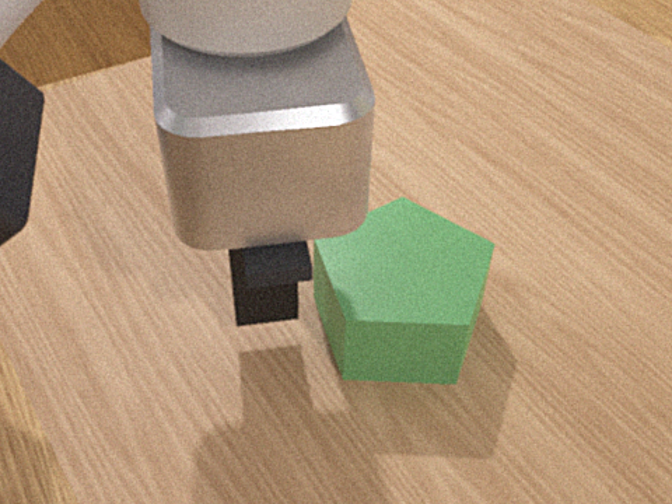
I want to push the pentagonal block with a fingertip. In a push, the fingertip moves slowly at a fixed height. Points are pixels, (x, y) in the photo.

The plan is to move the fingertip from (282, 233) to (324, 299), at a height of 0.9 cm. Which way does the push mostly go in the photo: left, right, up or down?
down

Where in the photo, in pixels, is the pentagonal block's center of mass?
(401, 293)

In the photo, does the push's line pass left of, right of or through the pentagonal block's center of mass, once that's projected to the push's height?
Left of it

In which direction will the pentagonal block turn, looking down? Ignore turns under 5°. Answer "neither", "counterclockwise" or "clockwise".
counterclockwise
